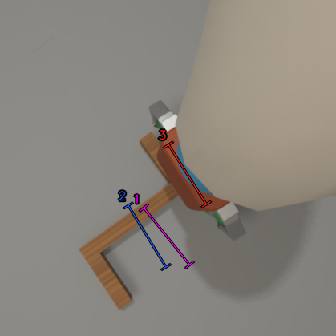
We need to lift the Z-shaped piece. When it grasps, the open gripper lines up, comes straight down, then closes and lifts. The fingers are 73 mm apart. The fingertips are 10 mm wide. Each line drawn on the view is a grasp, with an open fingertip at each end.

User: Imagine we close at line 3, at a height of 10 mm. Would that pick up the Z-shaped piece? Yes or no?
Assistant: No
